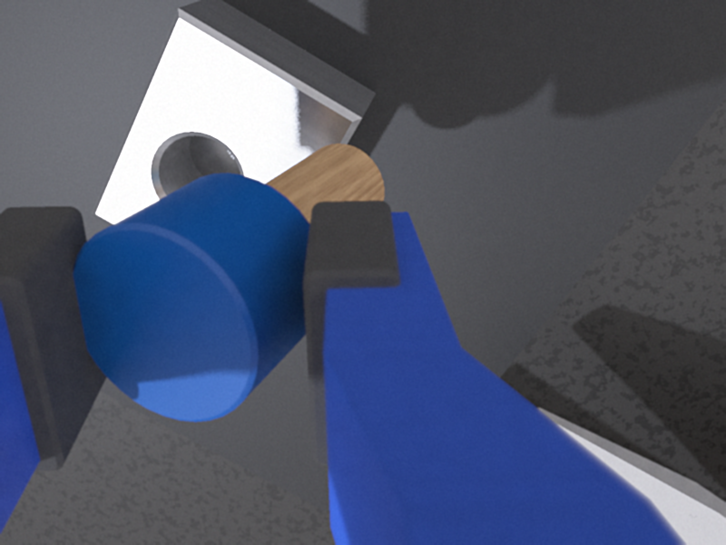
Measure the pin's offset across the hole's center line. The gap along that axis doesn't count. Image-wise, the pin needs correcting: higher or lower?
Lower
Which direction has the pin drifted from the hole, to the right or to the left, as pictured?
It has drifted to the right.
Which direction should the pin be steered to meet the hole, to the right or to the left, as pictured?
It should be steered to the left.
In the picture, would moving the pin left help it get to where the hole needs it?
Yes
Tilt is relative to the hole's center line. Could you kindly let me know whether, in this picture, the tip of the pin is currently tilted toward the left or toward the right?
The tip is tilted toward the right.
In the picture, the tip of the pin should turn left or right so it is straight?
left
